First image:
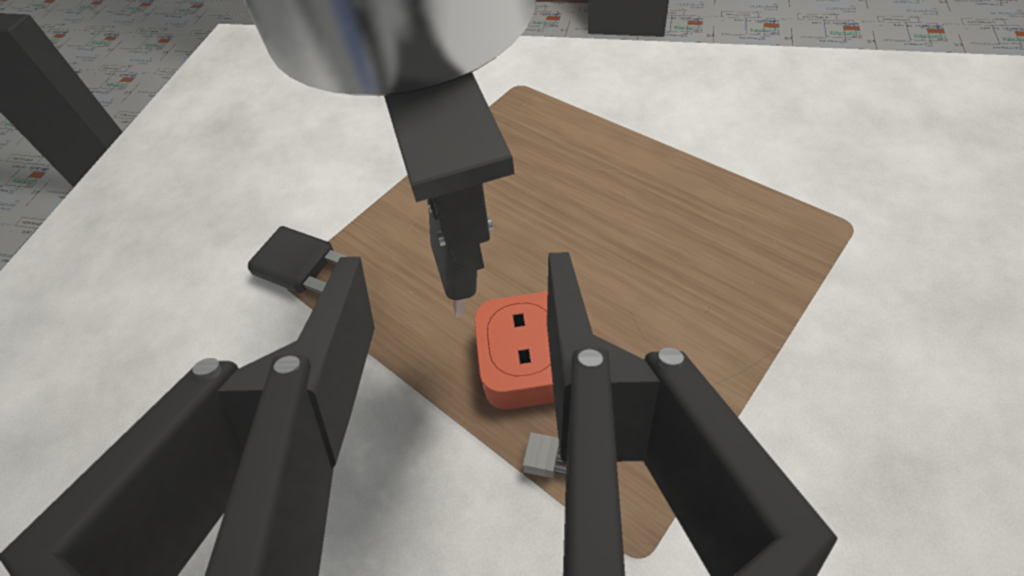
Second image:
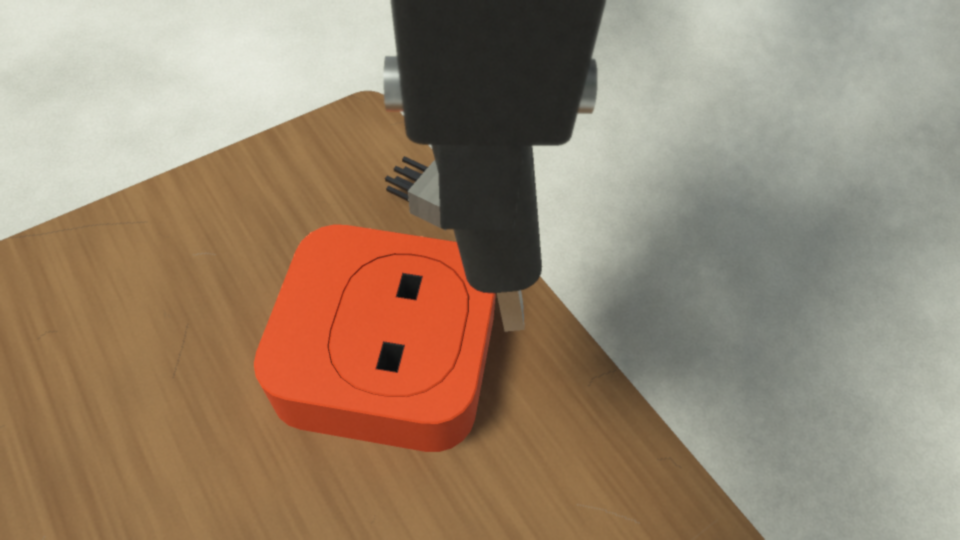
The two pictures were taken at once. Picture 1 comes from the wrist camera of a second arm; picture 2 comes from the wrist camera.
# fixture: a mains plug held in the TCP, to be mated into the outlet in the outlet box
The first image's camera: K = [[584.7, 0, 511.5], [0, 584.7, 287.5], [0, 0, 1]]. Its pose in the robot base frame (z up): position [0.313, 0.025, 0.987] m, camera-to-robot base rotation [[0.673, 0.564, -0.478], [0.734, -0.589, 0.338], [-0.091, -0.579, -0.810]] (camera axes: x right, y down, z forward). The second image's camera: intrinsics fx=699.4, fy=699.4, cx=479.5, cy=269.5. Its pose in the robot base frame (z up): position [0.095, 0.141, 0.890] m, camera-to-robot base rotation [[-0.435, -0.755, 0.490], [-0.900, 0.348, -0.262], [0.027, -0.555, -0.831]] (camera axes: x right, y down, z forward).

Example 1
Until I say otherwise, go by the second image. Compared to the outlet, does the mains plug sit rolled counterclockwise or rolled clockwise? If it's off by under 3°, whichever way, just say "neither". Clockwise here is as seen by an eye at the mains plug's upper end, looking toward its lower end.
counterclockwise
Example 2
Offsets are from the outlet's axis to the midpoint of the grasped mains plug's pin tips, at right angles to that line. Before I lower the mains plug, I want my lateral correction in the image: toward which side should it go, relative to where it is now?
The left.
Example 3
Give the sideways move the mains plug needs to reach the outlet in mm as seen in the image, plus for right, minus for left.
-27 mm
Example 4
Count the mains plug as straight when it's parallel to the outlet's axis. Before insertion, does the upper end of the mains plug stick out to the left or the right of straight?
left
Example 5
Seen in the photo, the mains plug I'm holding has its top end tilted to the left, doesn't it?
Yes
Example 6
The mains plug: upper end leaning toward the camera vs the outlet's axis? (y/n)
no
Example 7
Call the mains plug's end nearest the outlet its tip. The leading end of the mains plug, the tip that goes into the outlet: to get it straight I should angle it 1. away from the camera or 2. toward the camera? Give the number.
1
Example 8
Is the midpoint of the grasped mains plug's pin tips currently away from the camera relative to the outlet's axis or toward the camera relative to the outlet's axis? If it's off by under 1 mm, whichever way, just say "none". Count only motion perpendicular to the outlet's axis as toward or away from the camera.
toward
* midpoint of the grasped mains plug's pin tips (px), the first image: (452, 292)
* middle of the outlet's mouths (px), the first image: (521, 337)
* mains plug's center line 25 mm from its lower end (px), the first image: (452, 259)
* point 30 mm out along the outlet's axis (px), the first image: (516, 305)
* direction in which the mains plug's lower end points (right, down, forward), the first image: [-0.08, 0.58, 0.81]
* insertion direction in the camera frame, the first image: [0.09, 0.58, 0.81]
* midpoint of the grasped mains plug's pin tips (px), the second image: (512, 275)
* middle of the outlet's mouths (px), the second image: (400, 320)
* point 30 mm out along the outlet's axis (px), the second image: (391, 256)
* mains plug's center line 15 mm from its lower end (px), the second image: (504, 230)
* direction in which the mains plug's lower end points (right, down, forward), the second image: [0.14, 0.59, 0.80]
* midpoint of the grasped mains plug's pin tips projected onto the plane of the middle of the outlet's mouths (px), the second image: (502, 359)
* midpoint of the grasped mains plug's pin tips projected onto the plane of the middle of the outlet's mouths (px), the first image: (466, 335)
